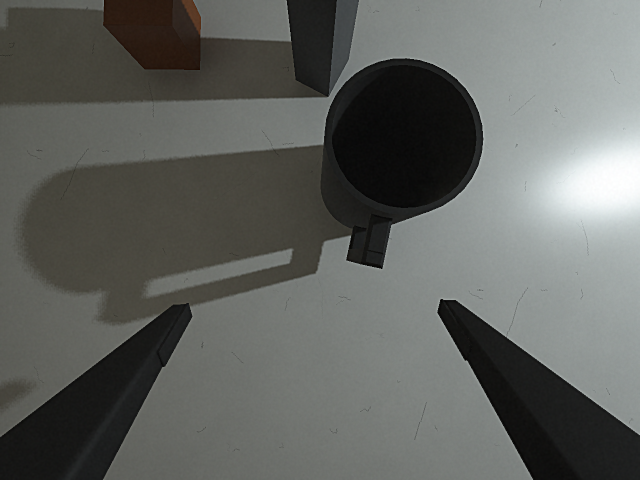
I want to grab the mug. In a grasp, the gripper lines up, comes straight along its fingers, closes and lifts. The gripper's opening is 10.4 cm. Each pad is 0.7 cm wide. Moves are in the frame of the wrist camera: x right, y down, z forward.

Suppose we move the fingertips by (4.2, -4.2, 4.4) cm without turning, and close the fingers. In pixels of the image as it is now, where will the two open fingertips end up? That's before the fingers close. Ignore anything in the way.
(299, 217) and (478, 215)

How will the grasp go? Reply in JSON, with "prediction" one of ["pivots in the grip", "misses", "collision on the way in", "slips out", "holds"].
{"prediction": "holds"}

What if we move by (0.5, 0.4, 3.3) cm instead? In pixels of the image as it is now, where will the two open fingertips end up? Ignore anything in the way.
(229, 301) and (422, 298)
